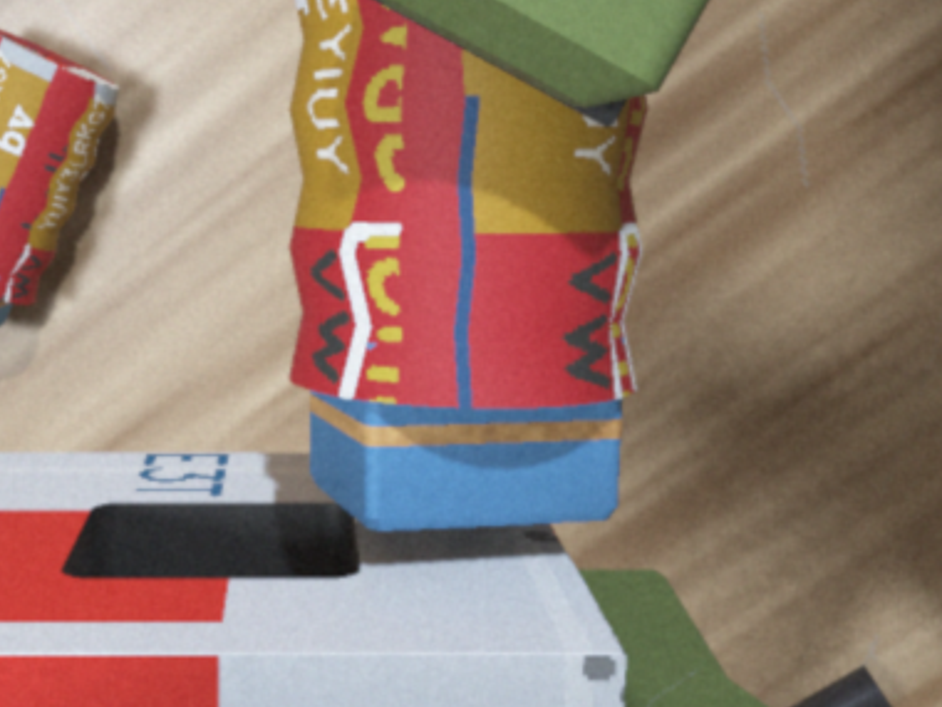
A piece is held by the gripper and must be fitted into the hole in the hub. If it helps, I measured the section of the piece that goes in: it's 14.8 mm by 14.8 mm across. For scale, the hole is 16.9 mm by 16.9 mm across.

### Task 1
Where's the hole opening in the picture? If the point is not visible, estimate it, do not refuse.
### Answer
(216, 537)
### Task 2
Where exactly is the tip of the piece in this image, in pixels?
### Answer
(455, 501)
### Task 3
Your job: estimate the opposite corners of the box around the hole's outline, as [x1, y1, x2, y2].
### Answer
[56, 501, 362, 579]
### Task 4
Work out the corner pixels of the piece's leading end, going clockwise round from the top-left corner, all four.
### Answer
(314, 483), (525, 475), (613, 520), (371, 531)
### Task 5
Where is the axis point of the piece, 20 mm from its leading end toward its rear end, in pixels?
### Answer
(463, 158)
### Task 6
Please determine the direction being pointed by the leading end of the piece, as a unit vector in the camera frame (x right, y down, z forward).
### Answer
[0.00, 0.98, 0.19]
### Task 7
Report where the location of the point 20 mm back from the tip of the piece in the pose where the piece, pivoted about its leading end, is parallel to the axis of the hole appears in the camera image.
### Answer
(463, 158)
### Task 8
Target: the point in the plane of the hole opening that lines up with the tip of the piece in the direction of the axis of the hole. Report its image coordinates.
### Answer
(454, 539)
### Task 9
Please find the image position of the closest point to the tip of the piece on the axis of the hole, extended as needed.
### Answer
(216, 499)
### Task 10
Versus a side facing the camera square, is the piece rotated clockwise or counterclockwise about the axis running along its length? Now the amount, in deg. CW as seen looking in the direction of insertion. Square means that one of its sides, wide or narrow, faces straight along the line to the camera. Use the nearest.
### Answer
Counterclockwise, 18°
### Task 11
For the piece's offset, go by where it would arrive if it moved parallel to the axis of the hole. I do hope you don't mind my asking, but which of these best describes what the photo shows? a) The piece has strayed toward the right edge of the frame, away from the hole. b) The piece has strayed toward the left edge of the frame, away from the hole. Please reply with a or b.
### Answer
a
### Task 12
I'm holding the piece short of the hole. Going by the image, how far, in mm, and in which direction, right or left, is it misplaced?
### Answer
14.3 mm, right
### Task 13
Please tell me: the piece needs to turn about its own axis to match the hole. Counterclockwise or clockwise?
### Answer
Clockwise
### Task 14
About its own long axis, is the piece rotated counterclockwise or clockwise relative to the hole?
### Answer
Counterclockwise
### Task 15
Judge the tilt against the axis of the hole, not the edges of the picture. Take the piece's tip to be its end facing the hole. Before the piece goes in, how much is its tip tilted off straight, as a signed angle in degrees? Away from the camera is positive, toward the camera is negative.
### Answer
-3°
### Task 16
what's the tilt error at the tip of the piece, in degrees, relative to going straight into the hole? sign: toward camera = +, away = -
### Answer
+3°
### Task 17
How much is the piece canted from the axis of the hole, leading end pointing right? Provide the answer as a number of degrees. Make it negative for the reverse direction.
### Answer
0
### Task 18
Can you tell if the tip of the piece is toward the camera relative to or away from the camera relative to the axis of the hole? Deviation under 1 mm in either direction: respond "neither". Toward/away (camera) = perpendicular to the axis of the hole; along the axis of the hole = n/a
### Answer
neither
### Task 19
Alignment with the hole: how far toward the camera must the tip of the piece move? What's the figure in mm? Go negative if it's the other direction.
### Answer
-0.1
